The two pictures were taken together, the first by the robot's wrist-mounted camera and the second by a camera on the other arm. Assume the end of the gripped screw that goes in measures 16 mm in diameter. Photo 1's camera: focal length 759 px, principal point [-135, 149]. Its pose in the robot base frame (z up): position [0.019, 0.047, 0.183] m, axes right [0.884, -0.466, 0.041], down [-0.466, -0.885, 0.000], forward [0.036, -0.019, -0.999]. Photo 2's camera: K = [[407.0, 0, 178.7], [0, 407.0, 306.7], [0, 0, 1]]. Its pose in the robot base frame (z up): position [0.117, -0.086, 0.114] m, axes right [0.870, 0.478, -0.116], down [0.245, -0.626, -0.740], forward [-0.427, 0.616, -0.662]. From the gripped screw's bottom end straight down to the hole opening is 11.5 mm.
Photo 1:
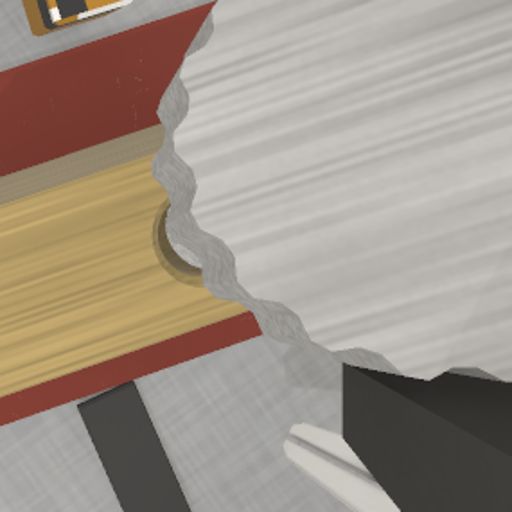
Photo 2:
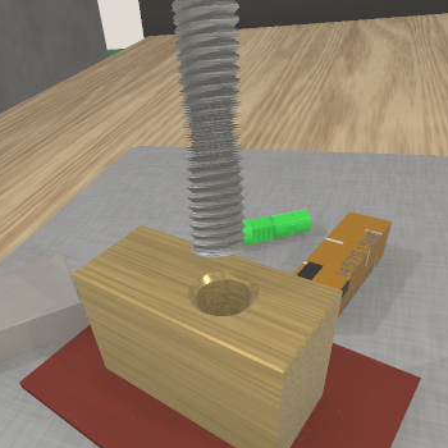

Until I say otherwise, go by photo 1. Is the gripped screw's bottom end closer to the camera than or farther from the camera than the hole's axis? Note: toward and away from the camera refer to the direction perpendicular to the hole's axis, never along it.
closer

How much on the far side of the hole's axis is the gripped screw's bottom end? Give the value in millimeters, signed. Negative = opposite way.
-5.0

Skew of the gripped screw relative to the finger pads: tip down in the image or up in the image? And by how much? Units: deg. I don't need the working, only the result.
down, 11°

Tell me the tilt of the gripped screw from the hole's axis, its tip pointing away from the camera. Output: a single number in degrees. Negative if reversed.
17

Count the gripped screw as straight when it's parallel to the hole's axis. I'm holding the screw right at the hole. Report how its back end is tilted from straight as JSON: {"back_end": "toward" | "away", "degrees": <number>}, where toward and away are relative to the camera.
{"back_end": "toward", "degrees": 17}

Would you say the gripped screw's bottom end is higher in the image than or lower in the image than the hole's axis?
higher
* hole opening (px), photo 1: [204, 234]
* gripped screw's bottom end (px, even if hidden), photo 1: [210, 227]
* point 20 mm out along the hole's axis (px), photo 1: [261, 247]
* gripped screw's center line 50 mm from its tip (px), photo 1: [301, 188]
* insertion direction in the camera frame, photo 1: [-0.04, 0.00, 1.00]
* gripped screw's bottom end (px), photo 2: [218, 250]
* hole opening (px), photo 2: [223, 292]
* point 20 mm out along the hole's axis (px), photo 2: [219, 234]
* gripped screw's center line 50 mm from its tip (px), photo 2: [207, 49]
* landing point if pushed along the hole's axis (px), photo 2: [220, 281]
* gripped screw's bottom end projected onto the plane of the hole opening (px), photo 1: [181, 221]
